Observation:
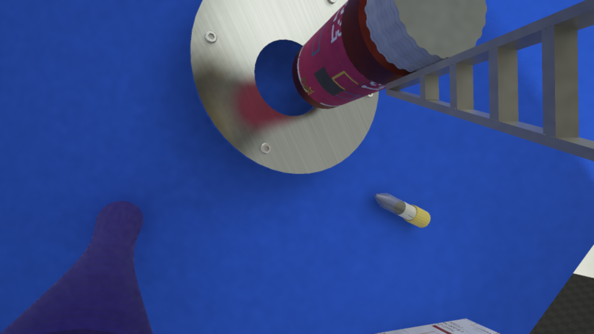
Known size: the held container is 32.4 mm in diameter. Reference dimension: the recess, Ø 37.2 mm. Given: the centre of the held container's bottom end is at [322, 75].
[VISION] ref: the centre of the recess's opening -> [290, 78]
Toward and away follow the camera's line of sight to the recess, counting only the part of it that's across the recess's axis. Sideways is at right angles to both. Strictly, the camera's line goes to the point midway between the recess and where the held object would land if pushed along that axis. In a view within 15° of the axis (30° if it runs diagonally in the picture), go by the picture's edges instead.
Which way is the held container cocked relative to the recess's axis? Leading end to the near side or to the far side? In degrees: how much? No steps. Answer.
Far side, 7°

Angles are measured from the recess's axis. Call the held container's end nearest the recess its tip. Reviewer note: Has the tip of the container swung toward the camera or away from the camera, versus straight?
The tip has swung 7° away from the camera.

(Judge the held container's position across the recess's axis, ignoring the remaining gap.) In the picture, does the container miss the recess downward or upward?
It misses downward in the picture.

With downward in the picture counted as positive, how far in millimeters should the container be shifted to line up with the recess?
-6 mm

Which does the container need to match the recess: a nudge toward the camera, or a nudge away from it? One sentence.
It needs a nudge toward the camera.

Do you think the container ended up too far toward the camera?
No
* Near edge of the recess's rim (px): [260, 94]
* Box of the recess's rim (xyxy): [254, 39, 322, 116]
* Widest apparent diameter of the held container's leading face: 61 px
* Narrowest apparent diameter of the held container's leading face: 52 px
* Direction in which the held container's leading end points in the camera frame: [-0.34, -0.01, 0.94]

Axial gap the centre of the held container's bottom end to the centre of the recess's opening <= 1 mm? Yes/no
No
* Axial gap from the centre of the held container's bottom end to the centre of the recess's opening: 9 mm
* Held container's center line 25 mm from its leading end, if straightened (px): [356, 58]
